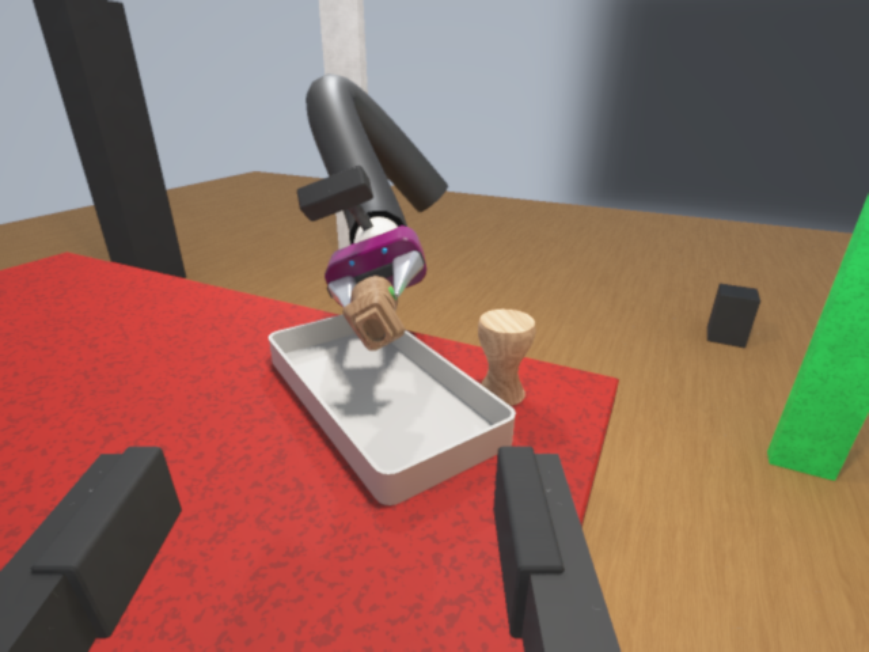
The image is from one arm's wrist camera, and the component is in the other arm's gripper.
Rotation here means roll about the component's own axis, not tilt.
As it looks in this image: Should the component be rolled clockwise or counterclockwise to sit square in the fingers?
Clockwise
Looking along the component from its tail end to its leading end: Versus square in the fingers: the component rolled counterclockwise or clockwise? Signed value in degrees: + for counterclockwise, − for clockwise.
-9
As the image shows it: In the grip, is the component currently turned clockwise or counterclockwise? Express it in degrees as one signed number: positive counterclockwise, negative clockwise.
9
